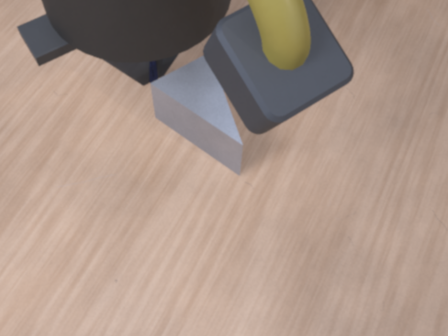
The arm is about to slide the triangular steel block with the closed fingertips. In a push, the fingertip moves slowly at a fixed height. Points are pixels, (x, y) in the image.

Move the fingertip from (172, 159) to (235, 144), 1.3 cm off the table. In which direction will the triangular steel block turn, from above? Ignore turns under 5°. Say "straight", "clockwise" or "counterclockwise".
counterclockwise
